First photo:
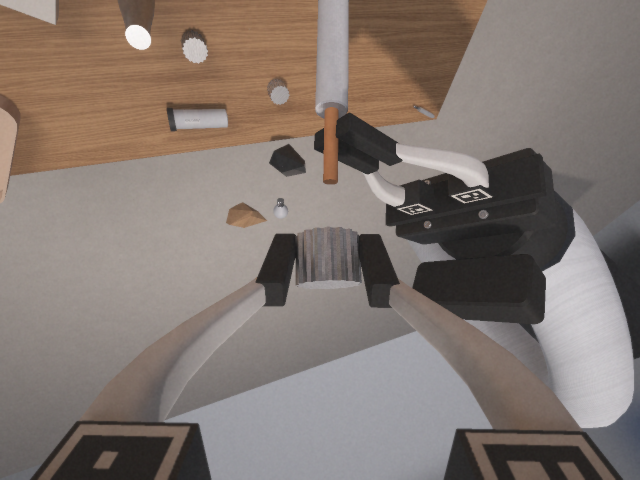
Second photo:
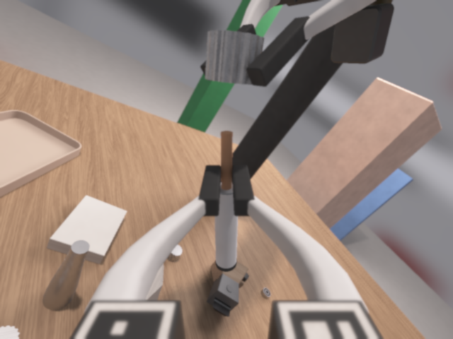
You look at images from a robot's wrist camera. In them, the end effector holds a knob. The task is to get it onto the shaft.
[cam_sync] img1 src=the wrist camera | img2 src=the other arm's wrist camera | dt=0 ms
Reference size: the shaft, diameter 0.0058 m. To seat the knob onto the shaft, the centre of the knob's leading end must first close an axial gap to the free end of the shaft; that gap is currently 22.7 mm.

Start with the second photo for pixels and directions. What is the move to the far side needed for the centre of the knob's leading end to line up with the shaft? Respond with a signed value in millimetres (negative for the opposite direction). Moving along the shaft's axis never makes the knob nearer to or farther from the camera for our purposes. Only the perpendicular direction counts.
-3.1
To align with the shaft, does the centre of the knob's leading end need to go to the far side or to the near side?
Near side
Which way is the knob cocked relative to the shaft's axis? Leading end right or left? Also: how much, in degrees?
6 degrees left
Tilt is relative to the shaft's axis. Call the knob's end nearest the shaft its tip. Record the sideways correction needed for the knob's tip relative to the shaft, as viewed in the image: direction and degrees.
Right, 6°
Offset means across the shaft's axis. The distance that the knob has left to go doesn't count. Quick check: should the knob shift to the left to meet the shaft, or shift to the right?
It should shift to the left.
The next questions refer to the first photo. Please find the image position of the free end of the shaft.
x=330, y=182
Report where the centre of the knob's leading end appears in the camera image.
x=326, y=236
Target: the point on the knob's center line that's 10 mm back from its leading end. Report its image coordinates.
x=327, y=263
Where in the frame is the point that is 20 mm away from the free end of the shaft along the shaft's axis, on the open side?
x=329, y=231
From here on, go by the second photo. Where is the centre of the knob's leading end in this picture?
x=231, y=81
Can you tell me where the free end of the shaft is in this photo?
x=226, y=132
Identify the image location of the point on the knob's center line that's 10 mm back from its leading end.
x=233, y=56
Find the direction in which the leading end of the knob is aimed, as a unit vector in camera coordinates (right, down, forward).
[-0.10, 0.90, 0.42]
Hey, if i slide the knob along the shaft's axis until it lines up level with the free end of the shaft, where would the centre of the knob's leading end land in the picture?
x=230, y=130
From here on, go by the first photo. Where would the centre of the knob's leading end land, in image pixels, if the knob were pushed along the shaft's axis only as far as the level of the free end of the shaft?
x=328, y=178
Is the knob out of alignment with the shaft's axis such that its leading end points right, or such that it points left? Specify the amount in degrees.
3 degrees left
